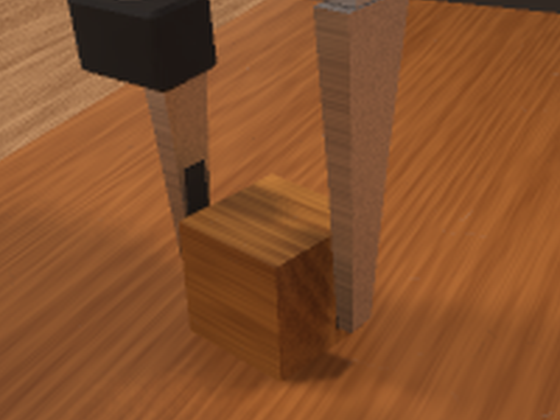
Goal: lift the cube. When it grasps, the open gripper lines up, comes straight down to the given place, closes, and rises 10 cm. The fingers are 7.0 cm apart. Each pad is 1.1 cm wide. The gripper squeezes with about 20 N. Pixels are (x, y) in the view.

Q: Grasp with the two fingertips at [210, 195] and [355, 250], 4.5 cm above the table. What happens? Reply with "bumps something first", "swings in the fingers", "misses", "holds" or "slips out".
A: holds
